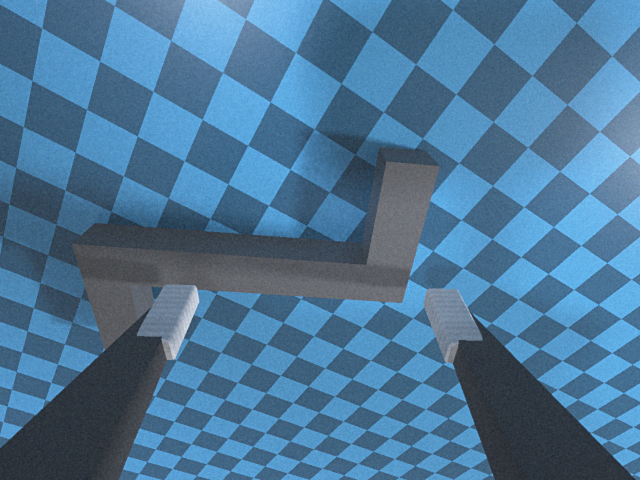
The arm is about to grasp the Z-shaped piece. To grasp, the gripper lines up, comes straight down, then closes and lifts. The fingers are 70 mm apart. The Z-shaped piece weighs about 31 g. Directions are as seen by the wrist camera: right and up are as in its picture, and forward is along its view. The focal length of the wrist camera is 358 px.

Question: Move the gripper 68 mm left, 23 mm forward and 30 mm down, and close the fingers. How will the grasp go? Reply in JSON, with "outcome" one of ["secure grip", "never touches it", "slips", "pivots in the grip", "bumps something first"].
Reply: {"outcome": "never touches it"}

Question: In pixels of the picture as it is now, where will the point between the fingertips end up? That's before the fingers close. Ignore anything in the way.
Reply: [132, 366]

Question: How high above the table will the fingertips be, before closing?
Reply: 16 mm

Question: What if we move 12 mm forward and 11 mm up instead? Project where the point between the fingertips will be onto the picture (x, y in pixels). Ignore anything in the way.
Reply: [312, 256]

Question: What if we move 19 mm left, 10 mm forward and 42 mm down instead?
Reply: [257, 417]

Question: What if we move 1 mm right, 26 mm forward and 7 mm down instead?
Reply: [315, 302]
